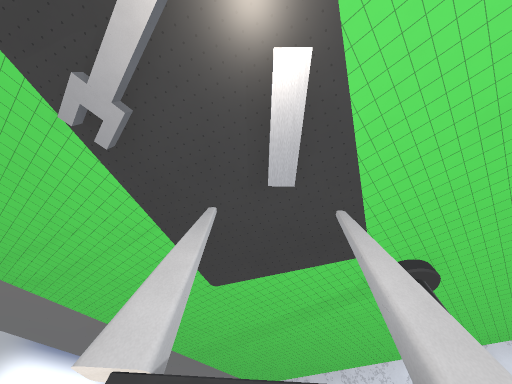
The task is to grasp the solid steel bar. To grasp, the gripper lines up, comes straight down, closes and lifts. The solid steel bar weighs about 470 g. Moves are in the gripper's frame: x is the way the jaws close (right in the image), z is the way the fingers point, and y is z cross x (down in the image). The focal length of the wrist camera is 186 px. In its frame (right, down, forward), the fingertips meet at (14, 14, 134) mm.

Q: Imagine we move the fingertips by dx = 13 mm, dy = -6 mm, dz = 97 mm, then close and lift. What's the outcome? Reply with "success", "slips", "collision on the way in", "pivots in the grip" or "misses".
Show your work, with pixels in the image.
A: Open fingertips: (245, 154) and (321, 155)
Their height above the table: 7 mm
Way in: clear.
The fingers overlap it by 7 mm from their tips.
Width at the pads: 31 mm
Once gripped, the pads press on it head-on.
Weight: about 470 g
Center of mass: (285, 128), 29 mm horizontally from the middle of where it's gripped
The pads can hold that.
Answer: success
